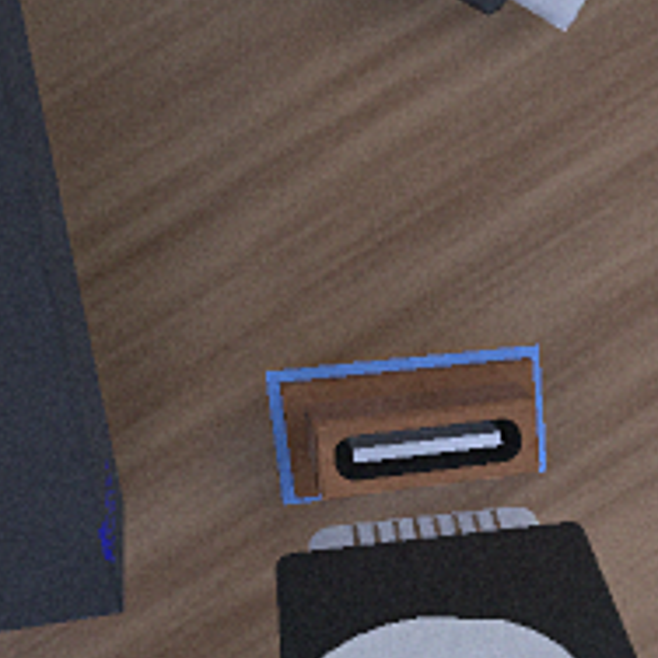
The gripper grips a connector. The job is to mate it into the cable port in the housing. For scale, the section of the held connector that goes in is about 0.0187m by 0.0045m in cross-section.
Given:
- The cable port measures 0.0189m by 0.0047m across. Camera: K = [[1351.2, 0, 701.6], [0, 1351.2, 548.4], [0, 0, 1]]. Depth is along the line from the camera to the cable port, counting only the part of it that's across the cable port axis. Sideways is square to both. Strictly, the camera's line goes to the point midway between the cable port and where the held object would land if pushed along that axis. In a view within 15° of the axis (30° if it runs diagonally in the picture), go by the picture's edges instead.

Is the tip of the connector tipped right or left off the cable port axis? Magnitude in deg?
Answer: Right, 9 degrees

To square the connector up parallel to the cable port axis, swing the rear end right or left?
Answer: Right

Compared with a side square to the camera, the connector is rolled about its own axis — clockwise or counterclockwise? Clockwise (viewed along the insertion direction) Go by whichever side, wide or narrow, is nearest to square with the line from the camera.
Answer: Clockwise

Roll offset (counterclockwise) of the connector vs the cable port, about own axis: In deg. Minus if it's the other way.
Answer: 0

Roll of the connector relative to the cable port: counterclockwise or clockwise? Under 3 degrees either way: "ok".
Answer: ok

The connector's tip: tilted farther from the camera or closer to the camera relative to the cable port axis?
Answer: Closer

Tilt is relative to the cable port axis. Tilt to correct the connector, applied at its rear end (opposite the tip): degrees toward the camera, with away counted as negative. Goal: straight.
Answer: 10°
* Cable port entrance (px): (429, 449)
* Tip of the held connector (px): (425, 537)
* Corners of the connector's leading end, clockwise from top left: (306, 527), (535, 502), (536, 547), (312, 573)
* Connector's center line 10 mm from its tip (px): (441, 606)
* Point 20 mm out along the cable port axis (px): (470, 510)
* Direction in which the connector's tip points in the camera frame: [-0.29, -0.54, 0.79]
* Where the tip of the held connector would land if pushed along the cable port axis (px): (380, 455)
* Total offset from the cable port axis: 5 mm
